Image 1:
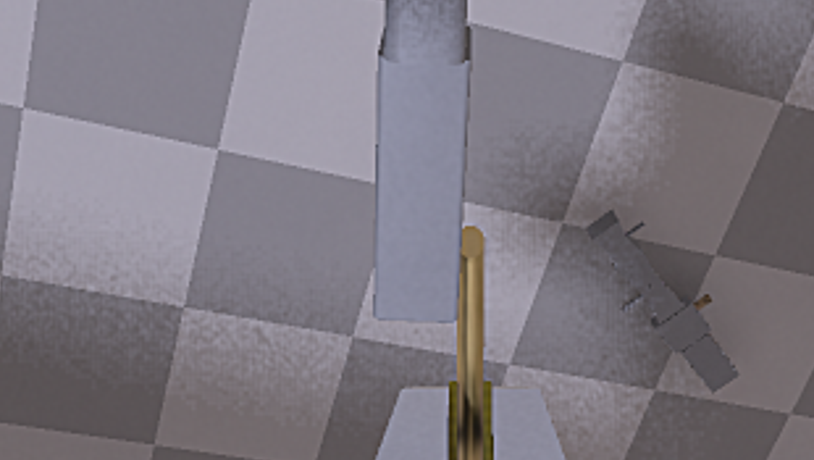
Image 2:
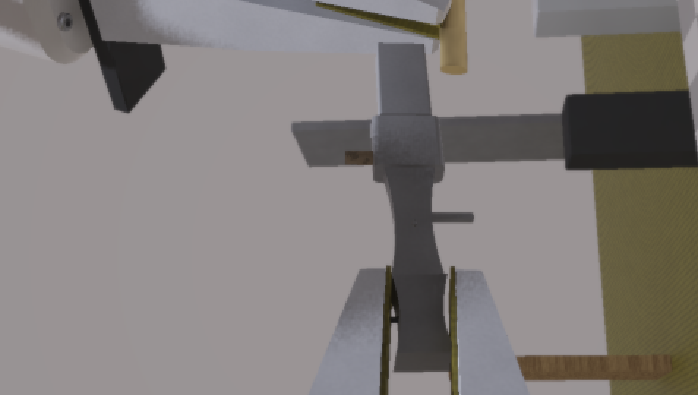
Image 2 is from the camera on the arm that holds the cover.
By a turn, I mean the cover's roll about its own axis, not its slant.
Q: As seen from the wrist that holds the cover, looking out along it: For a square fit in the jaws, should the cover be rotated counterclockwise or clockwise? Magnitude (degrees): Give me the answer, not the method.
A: 5° counterclockwise
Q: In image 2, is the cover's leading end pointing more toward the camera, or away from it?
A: away
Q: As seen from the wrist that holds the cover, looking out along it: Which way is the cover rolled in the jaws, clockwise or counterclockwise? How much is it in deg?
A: 5° clockwise
